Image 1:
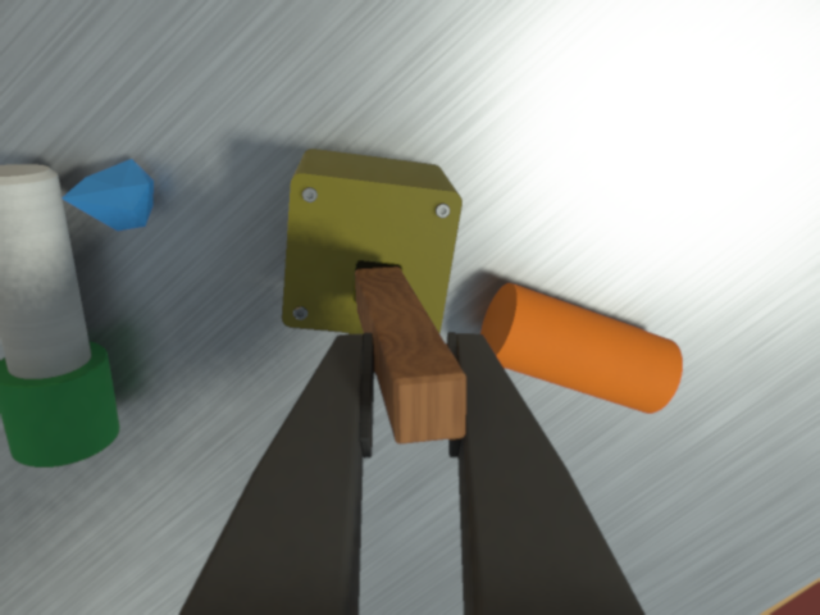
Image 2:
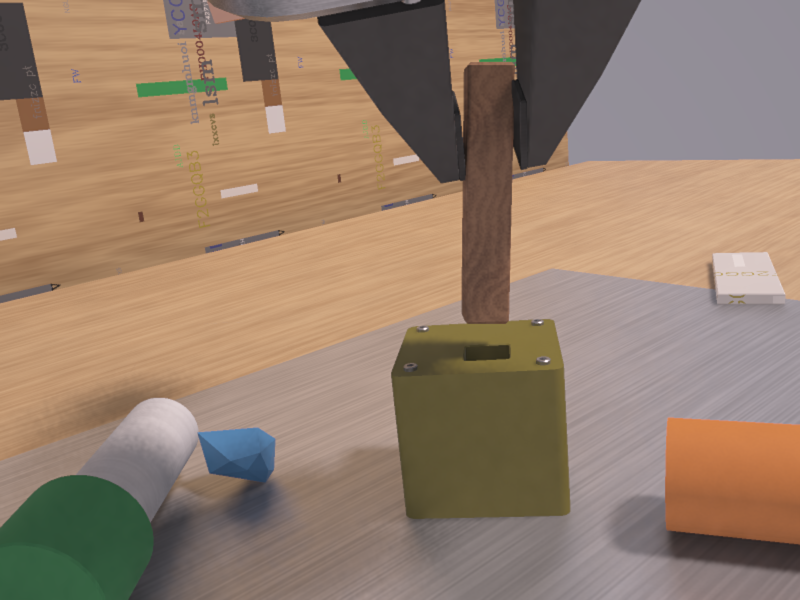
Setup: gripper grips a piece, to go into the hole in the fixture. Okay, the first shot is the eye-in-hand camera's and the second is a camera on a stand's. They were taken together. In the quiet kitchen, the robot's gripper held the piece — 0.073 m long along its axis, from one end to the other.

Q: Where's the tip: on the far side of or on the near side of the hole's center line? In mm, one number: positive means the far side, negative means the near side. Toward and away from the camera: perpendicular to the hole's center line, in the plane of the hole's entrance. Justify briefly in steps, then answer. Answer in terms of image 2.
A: Image 2: tip at (484, 319), hole at (486, 352)
Image 1: tip at (378, 289), hole at (376, 283)
Let g be the gap along the axis, d the offset away from image 2's camera, and s the offset to the right in image 2
s ≈ 0.0 mm
In image 2 it looks 9.5 mm out along the axis: 0.94 g + 0.33 d = 9.5
In image 1 it looks 1.7 mm out along the axis: 0.35 g - 0.92 d + 0.15 s = 1.7
Solving: g = 9.5 mm, d = 1.8 mm
Answer: 1.8
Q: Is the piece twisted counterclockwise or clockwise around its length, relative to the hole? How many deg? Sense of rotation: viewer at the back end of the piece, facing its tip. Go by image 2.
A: 8° counterclockwise
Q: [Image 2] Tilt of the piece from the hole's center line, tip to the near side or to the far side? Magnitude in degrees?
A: 4° to the near side
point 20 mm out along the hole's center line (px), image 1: (379, 309)
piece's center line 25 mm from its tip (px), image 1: (391, 319)
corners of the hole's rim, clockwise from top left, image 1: (356, 260), (402, 264), (396, 306), (352, 302)
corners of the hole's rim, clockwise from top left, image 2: (465, 345), (509, 343), (509, 358), (463, 360)
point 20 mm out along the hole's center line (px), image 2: (482, 286)
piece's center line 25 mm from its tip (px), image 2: (485, 235)
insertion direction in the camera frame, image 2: [0.10, 0.96, 0.26]
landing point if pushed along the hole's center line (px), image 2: (486, 350)
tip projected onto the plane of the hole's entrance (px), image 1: (377, 278)
